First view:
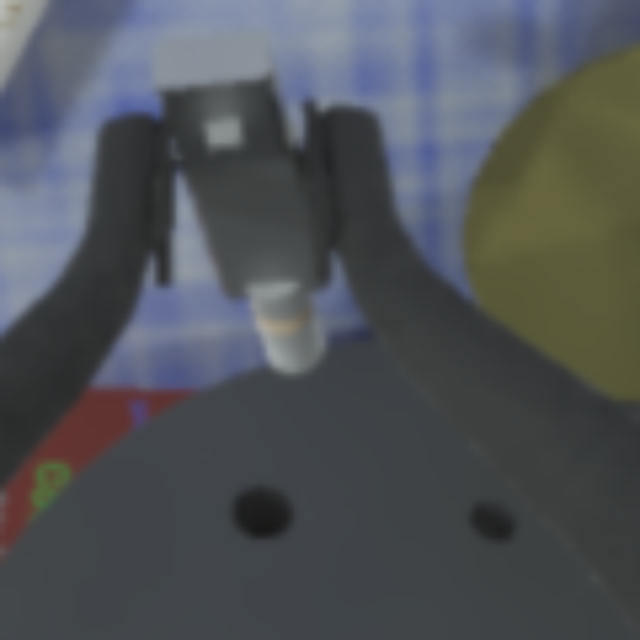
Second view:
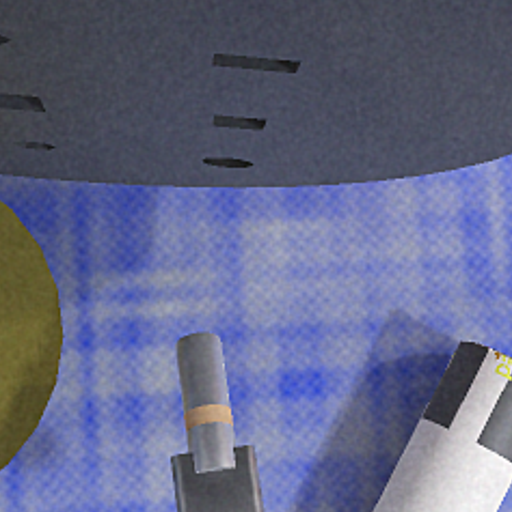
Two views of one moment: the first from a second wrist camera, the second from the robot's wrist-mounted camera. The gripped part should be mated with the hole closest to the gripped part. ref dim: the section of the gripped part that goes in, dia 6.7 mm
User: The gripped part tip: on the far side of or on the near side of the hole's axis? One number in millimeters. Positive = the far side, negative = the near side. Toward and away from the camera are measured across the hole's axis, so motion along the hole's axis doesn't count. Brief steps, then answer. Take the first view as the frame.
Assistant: The first view: tip at (295, 345), hole at (262, 512)
The second view: tip at (197, 341), hole at (227, 162)
Let g be the gap along the axis, d the offset away from the first view's camera, and s the offset to the right in the first view
s ≈ 2.3 mm
In the first view it looks 17.6 mm out along the axis: 0.65 g + 0.76 d - 0.01 s = 17.6
In the second view it looks 26.4 mm out along the axis: 0.98 g + 0.18 d - 0.02 s = 26.4
Solving: g = 27.0 mm, d = 0.1 mm
=> +0.1
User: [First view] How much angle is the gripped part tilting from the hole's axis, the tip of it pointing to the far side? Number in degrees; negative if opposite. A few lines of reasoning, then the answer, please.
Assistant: If it were straight, the gripped part would be seen about 46° from end-on
It's seen about 23° from end-on
Its tail end leans 46 - 23 = 23° to the near side, so its tip points to the far side
=> +23
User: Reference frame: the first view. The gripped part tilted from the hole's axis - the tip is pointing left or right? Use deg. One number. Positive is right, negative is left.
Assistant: +9
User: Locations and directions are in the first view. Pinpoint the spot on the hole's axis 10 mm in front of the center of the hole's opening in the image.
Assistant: (266, 452)
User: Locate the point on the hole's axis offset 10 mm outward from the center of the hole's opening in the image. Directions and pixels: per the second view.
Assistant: (222, 229)
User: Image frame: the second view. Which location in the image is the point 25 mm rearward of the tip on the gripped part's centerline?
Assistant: (220, 507)
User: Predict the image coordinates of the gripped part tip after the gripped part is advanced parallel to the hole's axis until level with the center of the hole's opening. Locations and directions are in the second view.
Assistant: (212, 161)
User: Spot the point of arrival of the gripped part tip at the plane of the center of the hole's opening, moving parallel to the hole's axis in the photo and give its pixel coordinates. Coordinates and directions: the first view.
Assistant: (281, 511)
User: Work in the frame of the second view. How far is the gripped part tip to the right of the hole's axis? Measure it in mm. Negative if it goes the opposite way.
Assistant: -2.3
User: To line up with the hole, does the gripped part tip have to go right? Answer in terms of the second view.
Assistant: Yes
